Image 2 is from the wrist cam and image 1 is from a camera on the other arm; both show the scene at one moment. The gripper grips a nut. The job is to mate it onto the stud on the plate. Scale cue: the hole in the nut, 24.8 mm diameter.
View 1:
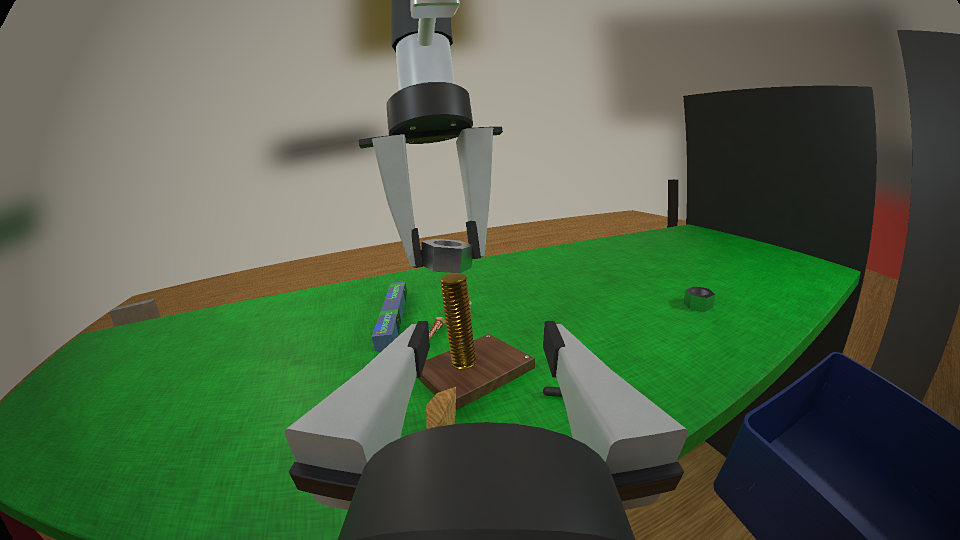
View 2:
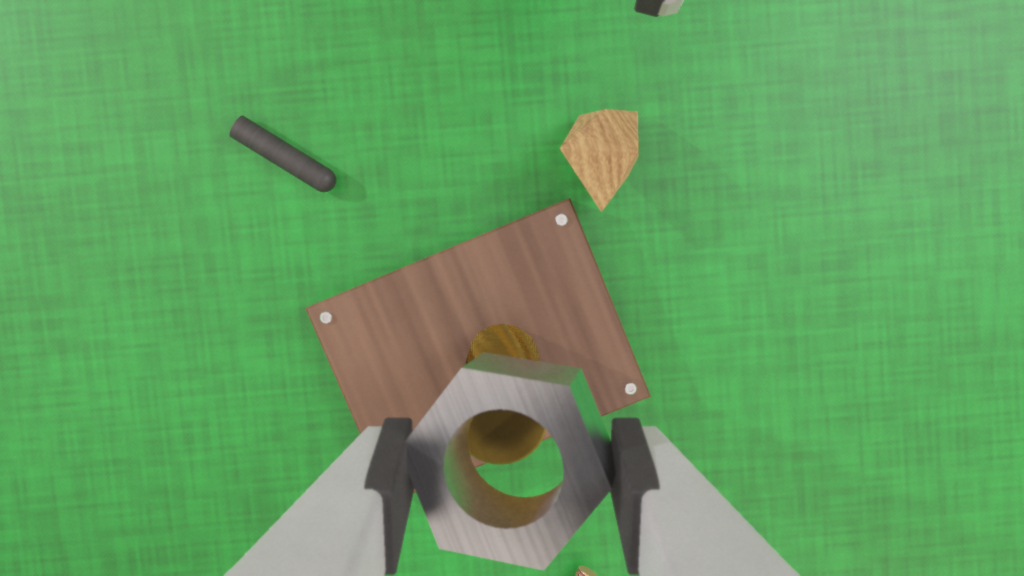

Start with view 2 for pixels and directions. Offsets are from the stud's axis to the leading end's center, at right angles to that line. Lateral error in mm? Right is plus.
4.9 mm

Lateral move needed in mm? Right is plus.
-4.9 mm

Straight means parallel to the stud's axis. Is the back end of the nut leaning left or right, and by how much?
Left, 11°

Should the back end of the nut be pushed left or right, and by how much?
Right, 11°

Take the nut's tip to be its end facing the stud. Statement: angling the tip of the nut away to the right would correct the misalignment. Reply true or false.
false

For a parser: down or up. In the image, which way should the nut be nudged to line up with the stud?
up

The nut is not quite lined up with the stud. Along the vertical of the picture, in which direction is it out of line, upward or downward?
Downward
